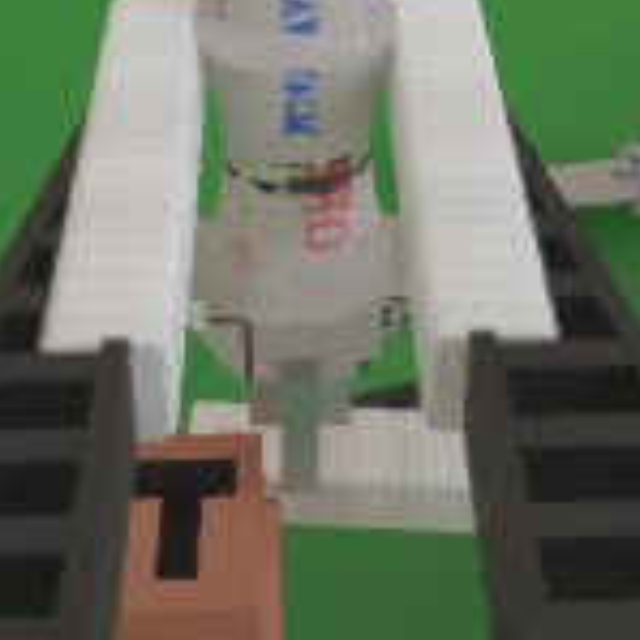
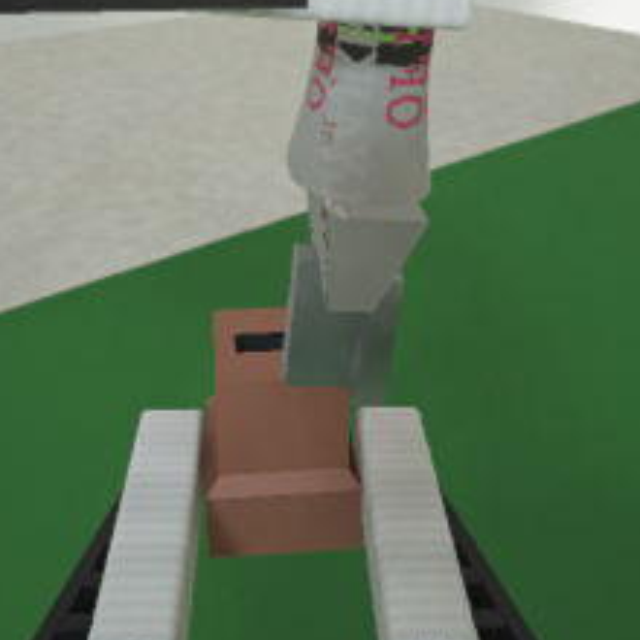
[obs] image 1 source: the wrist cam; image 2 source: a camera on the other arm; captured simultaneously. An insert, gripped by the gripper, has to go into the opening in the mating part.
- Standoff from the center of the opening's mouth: 3 mm
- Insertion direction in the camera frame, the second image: [0.01, 0.95, 0.30]
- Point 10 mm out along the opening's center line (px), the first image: (173, 450)
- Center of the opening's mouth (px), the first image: (180, 517)
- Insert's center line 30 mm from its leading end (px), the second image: (364, 99)
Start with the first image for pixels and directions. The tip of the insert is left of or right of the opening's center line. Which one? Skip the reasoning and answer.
Right
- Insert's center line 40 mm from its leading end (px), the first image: (296, 101)
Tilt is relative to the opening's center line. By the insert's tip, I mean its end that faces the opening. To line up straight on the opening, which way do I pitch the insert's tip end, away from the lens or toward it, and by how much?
Away from the lens, 6°
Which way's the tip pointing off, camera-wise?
Toward the camera.
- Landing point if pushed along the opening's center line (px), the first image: (300, 461)
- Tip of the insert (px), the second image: (329, 377)
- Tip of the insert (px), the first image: (300, 443)
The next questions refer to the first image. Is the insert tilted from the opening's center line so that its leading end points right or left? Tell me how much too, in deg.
Left, 1 degree
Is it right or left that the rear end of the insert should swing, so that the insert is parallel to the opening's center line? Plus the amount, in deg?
Left, 1 degree
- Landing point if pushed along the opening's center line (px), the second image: (328, 399)
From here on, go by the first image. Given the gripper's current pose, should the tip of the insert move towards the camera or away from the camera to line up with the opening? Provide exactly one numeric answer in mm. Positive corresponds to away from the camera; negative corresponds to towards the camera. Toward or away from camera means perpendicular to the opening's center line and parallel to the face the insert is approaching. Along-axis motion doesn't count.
-3
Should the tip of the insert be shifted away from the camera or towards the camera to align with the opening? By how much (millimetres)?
Towards, 3 mm
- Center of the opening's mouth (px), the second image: (277, 341)
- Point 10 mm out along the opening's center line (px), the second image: (276, 264)
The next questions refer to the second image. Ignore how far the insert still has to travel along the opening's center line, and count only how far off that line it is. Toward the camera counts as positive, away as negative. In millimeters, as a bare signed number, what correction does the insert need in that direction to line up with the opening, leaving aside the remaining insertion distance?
-11
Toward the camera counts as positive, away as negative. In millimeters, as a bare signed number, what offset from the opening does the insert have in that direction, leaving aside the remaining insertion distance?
11
